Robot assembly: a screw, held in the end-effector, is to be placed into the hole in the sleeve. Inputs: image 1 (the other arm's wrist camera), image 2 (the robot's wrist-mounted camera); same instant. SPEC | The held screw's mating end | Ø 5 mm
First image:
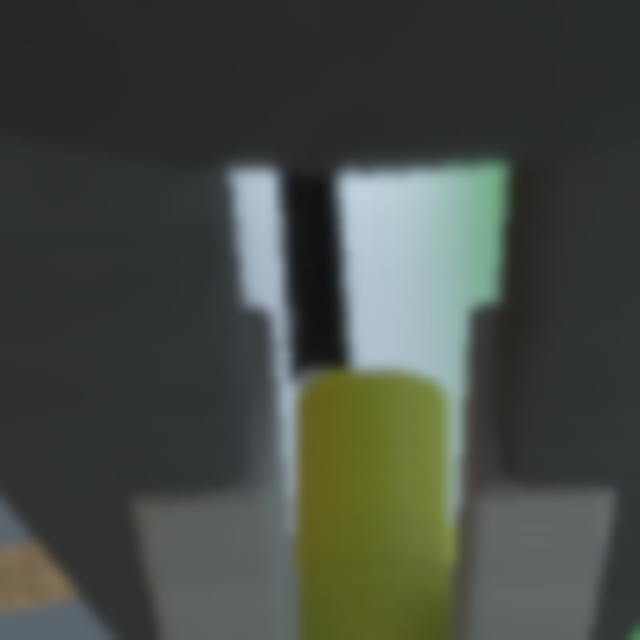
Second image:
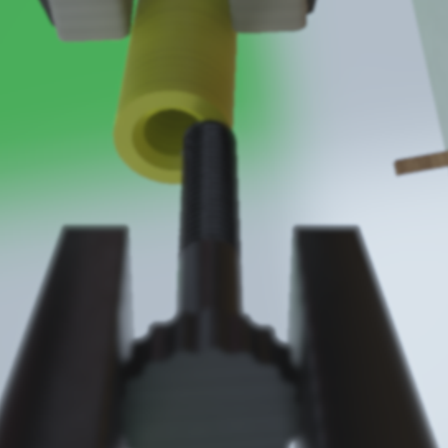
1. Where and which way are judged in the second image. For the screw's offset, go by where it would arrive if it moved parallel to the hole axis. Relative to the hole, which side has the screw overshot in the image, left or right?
Right

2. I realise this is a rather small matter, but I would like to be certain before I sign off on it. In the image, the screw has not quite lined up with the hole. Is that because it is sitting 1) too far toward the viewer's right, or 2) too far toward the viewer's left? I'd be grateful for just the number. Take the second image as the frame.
1

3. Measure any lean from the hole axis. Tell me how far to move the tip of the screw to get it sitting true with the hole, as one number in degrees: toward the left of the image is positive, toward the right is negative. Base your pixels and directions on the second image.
-2°

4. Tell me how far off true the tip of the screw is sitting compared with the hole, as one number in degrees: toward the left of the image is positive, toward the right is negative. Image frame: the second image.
2°

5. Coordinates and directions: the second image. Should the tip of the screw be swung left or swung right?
It should be swung right.

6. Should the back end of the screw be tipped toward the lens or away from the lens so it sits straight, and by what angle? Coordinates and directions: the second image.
Away from the lens, 8°

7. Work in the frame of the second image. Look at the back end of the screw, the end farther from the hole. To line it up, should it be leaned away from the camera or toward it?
Away

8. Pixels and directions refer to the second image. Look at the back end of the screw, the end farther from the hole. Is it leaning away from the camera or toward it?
Toward it

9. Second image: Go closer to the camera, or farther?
Farther.

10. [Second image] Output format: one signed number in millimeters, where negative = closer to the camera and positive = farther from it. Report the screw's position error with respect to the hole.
-1.2

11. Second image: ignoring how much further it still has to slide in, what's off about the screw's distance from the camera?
it's too close
